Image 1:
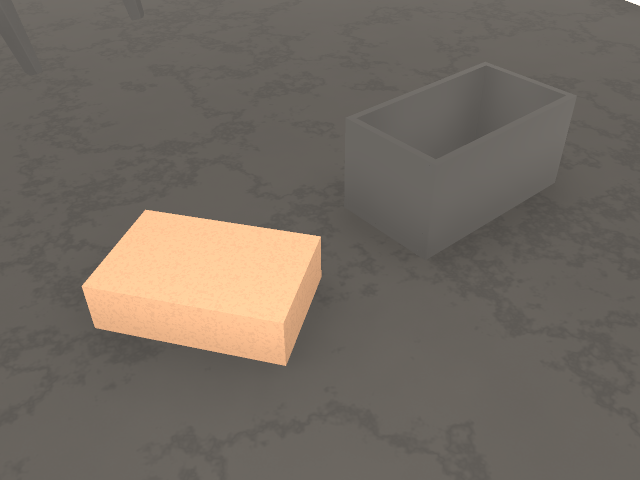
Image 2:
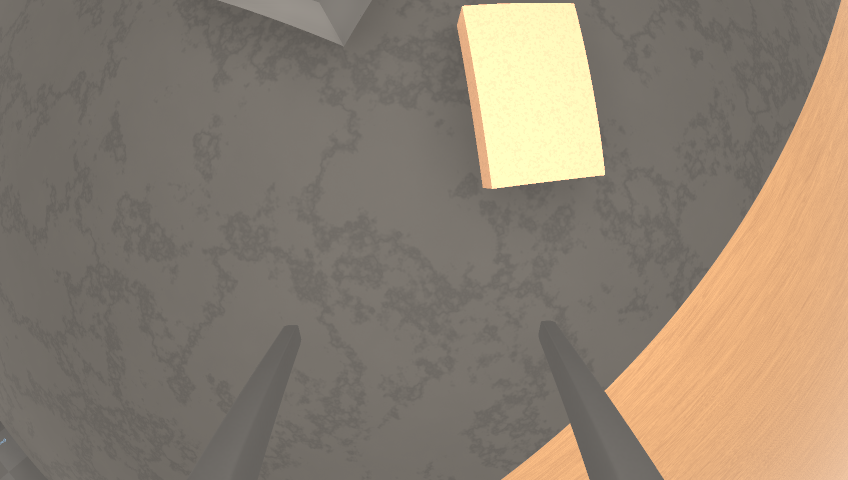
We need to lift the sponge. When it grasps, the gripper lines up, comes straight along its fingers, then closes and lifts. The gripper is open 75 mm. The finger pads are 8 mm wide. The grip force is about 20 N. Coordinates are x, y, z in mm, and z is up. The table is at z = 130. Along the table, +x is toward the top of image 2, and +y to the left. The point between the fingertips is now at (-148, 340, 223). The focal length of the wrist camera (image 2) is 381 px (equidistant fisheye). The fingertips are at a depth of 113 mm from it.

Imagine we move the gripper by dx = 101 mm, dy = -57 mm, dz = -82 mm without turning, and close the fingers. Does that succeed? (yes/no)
yes

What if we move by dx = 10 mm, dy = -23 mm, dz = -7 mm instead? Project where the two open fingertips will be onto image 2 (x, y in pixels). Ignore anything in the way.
(372, 296) and (598, 288)

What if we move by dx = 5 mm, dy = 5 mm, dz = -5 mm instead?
(287, 312) and (519, 310)

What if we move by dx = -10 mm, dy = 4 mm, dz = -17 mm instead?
(306, 338) and (513, 336)
